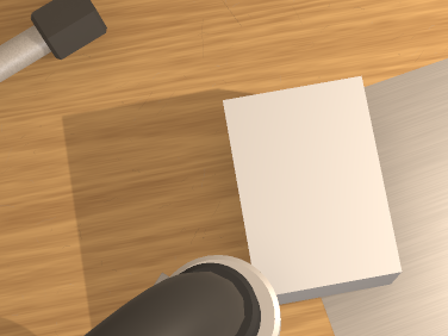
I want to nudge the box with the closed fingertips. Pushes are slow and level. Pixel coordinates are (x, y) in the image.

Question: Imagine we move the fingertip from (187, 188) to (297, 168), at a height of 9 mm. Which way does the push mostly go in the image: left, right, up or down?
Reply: right

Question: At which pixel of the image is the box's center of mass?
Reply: (309, 195)

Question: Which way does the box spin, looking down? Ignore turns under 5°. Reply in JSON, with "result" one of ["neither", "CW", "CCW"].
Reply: {"result": "CW"}
